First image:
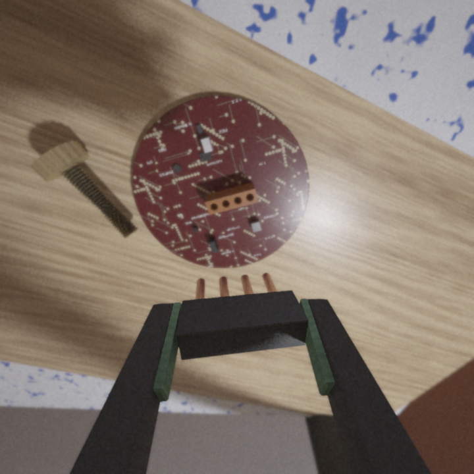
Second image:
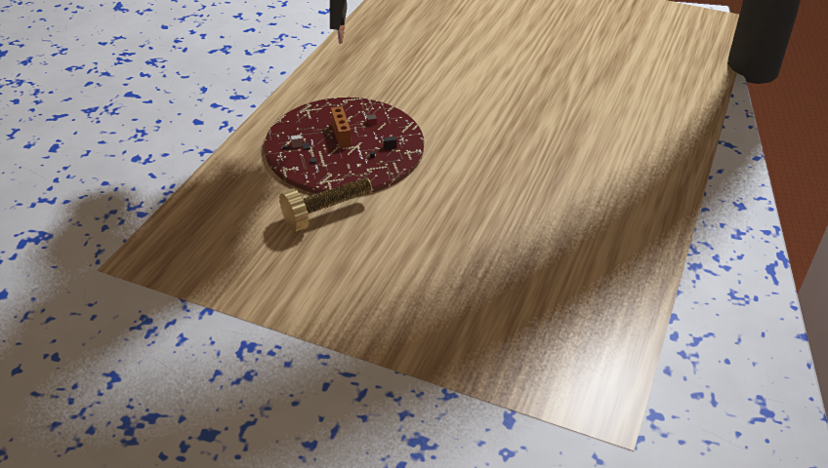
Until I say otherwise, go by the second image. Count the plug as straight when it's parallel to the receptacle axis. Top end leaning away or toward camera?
away

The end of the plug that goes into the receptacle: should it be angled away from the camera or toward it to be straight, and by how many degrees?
Away from the camera, 6°

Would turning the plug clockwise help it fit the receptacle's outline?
No.

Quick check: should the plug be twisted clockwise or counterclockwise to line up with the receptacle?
counterclockwise

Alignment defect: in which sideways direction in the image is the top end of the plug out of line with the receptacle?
Left

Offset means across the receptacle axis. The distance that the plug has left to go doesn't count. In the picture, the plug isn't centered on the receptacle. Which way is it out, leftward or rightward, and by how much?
Rightward, 3.8 mm
